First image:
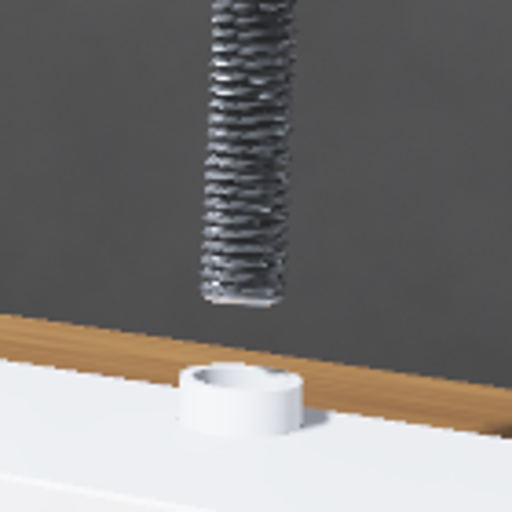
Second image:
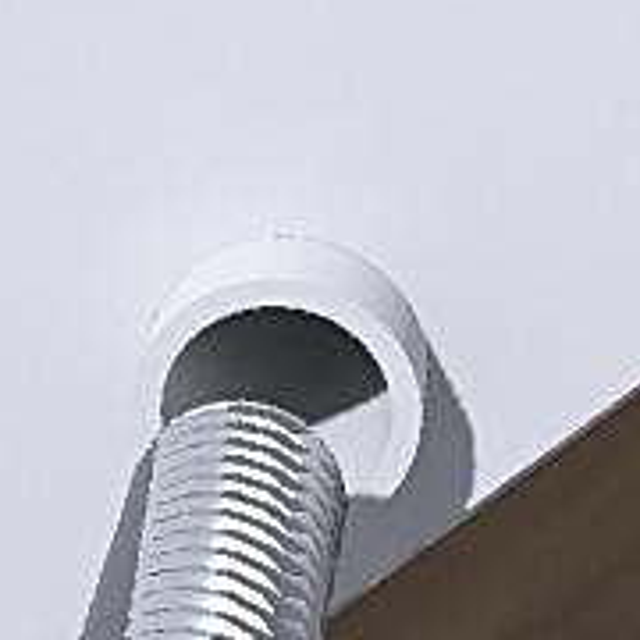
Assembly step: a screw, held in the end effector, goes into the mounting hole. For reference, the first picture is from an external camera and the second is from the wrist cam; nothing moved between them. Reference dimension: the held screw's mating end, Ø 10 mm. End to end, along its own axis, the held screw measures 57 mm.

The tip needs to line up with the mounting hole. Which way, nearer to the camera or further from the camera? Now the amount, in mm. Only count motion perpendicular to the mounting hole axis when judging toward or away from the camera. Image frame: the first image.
further, 1 mm
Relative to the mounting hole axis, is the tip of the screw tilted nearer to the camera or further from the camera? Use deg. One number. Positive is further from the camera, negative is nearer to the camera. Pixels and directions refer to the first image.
0
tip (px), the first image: [242, 297]
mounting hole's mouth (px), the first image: [241, 377]
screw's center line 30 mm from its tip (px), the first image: [254, 36]
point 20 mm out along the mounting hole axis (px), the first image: [248, 205]
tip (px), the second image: [240, 494]
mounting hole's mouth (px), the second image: [276, 413]
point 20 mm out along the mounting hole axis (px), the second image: [229, 624]
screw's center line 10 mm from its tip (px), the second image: [212, 605]
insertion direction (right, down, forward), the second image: [-0.01, -0.26, 0.97]
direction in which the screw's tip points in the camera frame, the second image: [0.00, -0.25, 0.97]
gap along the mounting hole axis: 10 mm
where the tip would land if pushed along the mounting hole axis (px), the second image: [262, 401]
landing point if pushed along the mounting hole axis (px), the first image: [239, 379]
